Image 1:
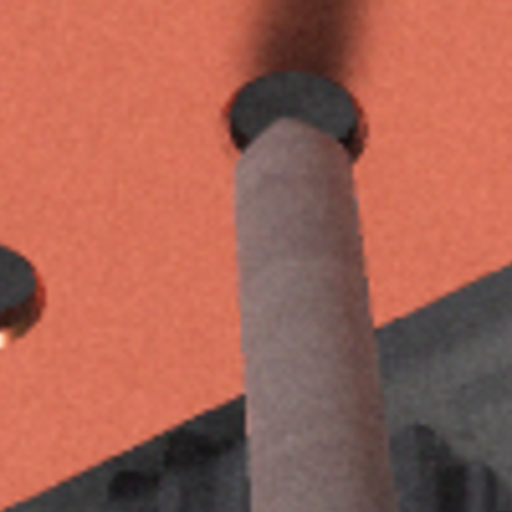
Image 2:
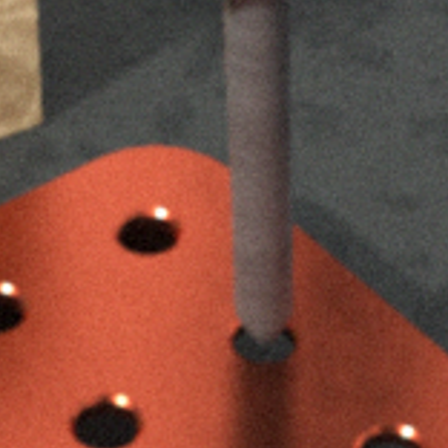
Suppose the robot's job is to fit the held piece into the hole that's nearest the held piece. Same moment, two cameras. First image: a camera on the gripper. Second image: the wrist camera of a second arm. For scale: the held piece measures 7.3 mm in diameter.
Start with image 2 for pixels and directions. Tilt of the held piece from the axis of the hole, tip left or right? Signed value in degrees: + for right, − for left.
+3

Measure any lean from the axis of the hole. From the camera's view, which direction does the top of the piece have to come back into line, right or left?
Right
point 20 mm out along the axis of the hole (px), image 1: (281, 367)
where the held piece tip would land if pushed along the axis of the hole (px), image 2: (265, 338)
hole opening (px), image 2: (264, 337)
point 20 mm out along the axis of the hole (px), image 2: (270, 216)
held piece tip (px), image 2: (265, 336)
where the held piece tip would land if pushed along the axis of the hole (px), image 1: (288, 131)
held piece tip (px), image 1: (288, 134)
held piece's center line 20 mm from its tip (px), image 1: (310, 357)
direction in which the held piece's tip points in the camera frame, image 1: [-0.12, -0.43, 0.90]
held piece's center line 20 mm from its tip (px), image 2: (261, 206)

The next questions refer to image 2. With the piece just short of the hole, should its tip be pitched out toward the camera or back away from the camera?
Back away from the camera

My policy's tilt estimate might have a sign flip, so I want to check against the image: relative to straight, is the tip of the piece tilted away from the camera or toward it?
The tip is tilted toward the camera.
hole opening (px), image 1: (292, 130)
